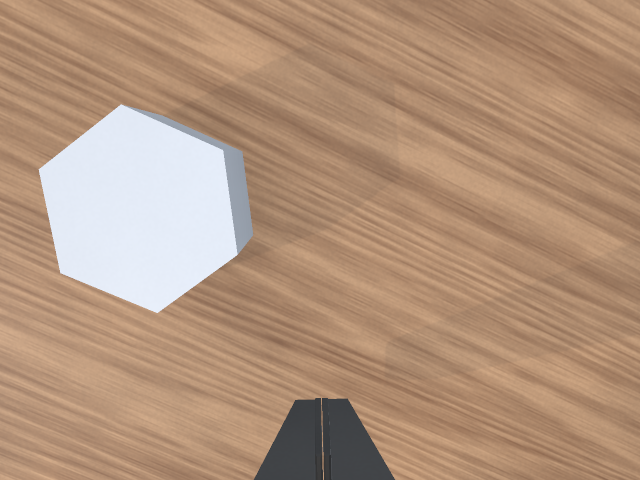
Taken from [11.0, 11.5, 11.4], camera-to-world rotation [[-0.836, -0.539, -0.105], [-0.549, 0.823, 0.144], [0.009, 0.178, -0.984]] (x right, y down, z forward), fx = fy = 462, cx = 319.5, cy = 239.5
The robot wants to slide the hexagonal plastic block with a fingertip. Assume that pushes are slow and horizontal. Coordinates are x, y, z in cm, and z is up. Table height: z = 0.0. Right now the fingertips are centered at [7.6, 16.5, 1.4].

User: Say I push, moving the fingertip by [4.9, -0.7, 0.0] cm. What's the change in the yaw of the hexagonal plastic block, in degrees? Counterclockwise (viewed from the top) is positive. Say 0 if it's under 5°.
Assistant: -24
